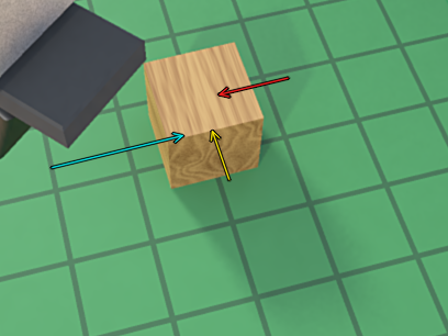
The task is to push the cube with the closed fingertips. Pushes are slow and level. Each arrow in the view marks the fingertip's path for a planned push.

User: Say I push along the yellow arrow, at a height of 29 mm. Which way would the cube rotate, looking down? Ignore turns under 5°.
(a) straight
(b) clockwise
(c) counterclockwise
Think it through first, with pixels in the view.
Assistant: The push goes from (229, 179) to (212, 131).
In the view, it goes mostly up.
The center of mass is at (202, 116). Projected to the push's height, it's at (202, 102).
The push's line passes through the center of mass.
Pushing up, through the center of mass, slides it with almost no turn.
Answer: a
